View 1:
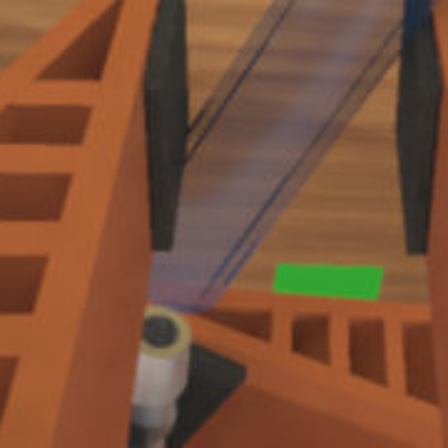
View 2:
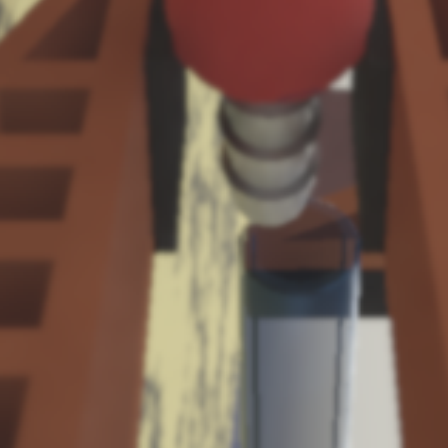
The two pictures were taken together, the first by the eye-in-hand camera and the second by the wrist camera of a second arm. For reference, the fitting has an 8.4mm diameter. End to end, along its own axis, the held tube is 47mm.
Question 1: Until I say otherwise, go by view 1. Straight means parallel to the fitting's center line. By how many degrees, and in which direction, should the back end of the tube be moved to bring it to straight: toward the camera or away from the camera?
2°, toward the camera
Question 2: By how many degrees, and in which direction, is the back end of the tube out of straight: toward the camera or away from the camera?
2°, away from the camera
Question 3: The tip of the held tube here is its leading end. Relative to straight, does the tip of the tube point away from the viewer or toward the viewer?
toward
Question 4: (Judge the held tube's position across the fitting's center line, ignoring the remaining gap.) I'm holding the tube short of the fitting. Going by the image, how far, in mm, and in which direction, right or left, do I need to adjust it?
0.8 mm, right
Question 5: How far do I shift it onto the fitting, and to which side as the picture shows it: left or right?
0.8 mm to the right
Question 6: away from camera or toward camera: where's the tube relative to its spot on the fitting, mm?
toward camera, 2.8 mm
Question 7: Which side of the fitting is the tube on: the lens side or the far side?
the lens side
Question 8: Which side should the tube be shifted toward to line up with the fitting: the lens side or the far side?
the far side
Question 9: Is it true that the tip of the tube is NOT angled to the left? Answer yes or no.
no
